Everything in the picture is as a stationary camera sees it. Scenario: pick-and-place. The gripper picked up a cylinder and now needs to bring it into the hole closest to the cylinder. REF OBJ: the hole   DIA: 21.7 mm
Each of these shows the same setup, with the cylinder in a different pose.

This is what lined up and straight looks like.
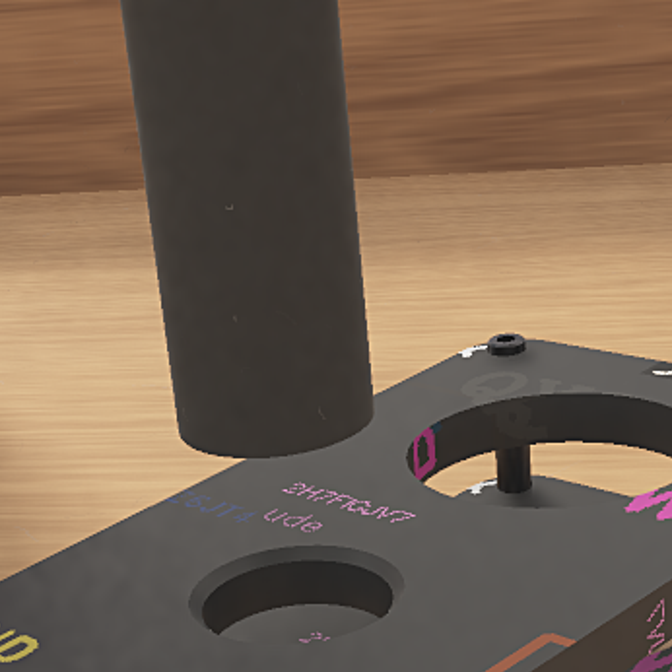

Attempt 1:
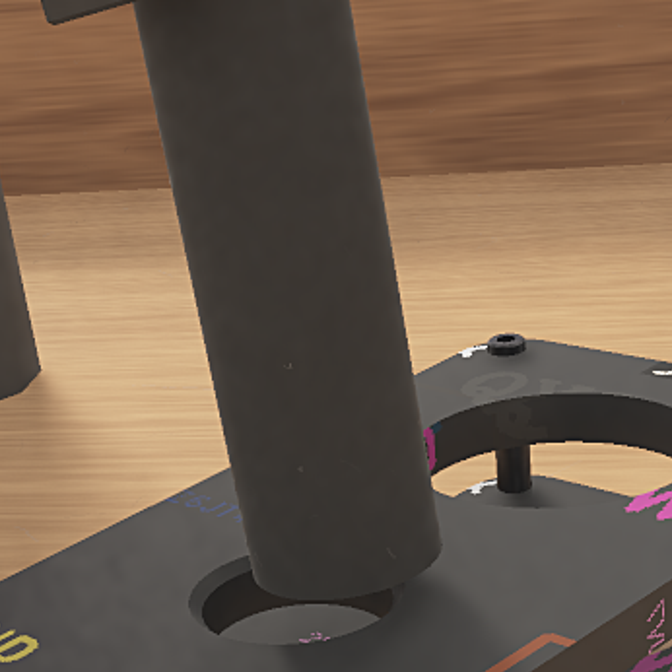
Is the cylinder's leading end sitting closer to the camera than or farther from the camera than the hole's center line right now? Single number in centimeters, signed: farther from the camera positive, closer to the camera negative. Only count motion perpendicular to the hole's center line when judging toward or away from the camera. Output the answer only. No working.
+0.09
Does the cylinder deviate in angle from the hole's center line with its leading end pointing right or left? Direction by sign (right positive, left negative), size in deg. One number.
+5
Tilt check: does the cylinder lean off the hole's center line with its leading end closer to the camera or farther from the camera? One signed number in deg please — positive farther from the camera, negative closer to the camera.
-2

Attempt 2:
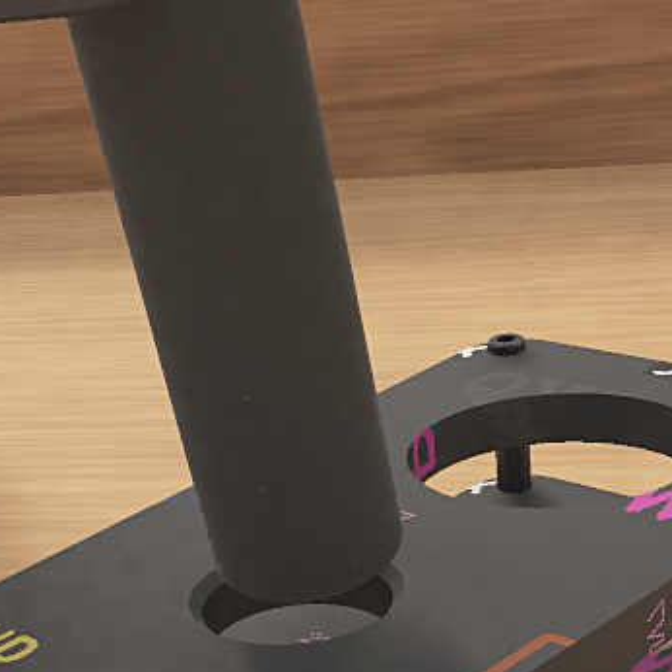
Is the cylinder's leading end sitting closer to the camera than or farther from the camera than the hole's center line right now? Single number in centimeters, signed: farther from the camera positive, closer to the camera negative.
+0.03
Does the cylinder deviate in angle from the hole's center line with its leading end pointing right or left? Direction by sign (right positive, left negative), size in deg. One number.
+6
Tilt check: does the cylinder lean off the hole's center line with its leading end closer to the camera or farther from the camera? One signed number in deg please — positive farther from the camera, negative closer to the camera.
+12

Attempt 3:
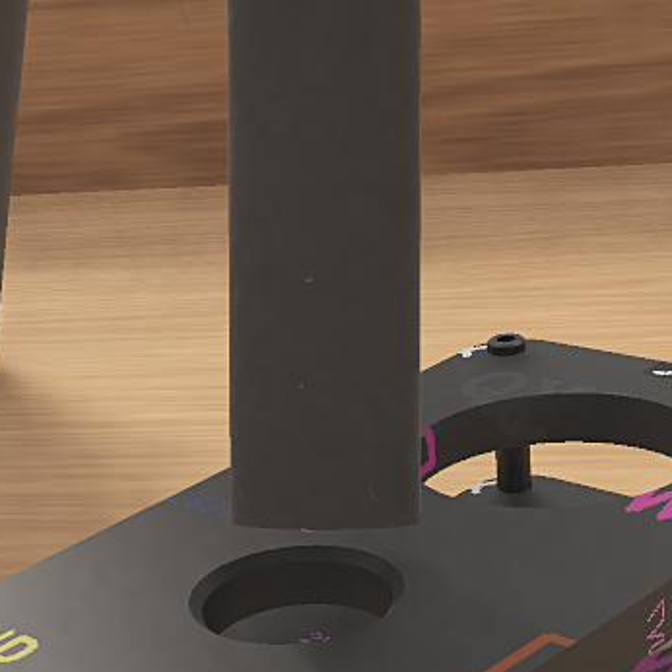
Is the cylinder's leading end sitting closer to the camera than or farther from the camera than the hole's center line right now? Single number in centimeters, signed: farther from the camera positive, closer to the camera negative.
+0.38
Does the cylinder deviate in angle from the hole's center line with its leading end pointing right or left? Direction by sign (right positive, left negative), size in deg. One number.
-6
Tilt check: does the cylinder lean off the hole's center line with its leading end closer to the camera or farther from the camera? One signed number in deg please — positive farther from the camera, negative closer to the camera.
-20

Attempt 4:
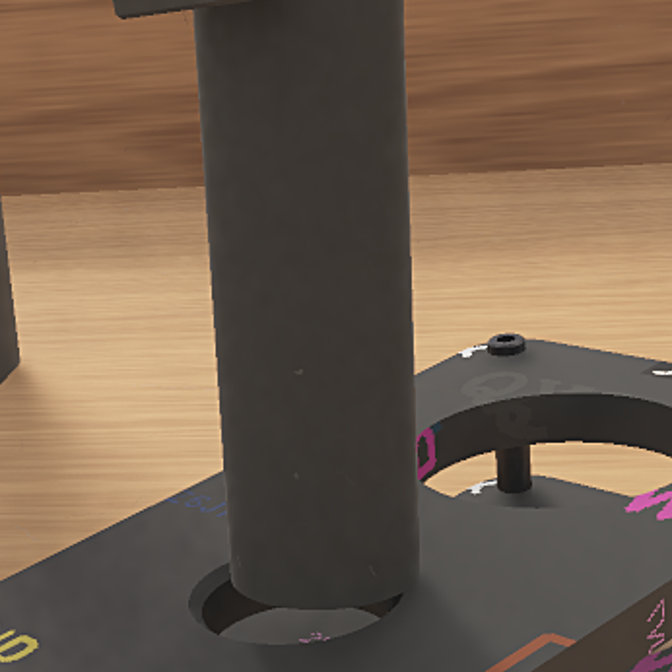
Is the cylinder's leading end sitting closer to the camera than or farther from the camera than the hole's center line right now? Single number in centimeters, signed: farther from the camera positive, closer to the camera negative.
+0.15
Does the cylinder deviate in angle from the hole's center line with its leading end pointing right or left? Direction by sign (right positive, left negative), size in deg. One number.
-3
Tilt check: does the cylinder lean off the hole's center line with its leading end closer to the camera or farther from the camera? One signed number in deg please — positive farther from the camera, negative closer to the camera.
-4

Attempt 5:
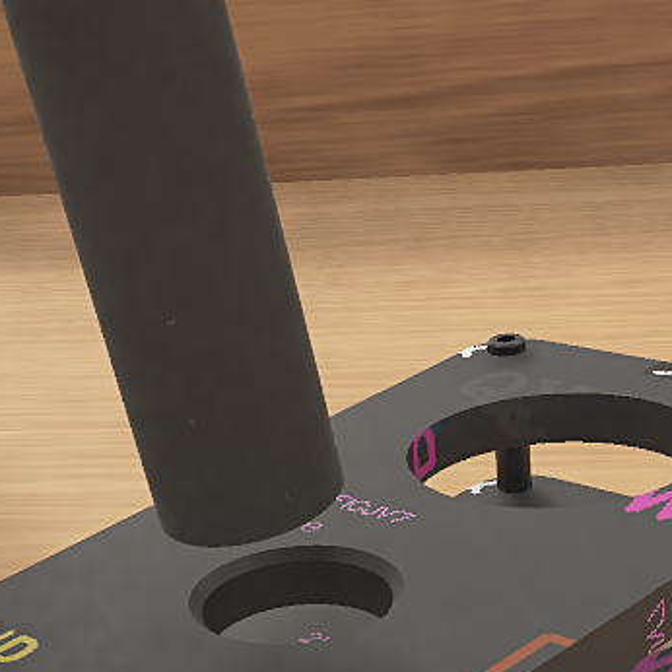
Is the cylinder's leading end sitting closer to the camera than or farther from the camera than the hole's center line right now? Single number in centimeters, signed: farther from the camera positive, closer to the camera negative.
+0.21
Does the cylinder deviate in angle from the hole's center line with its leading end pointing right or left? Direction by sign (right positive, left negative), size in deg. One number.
+8
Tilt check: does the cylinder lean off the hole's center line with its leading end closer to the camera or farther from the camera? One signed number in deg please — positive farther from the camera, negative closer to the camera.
+4

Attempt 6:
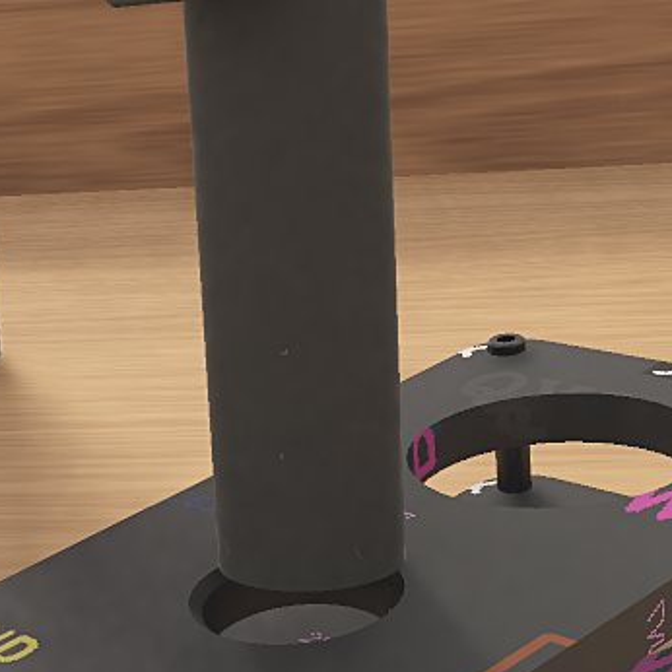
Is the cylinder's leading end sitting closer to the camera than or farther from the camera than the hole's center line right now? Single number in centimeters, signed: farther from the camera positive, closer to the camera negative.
+0.44
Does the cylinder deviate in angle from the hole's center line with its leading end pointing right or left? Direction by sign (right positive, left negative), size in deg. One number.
-3
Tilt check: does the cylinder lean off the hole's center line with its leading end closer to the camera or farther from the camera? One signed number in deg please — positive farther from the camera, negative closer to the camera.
-7

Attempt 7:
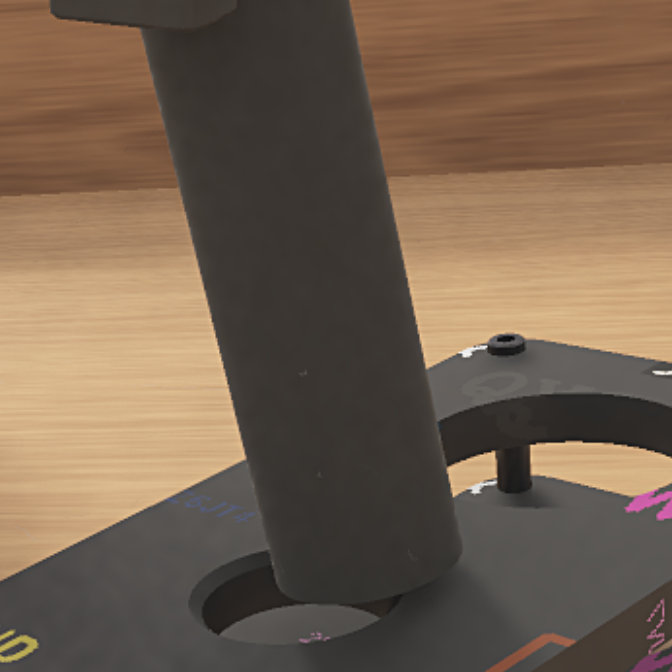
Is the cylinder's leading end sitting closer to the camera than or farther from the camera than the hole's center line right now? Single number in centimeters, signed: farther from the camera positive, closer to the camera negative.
+0.28
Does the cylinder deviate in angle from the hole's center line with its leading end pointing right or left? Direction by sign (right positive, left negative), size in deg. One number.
+7
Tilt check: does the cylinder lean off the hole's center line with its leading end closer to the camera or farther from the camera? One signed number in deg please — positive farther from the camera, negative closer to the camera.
-3
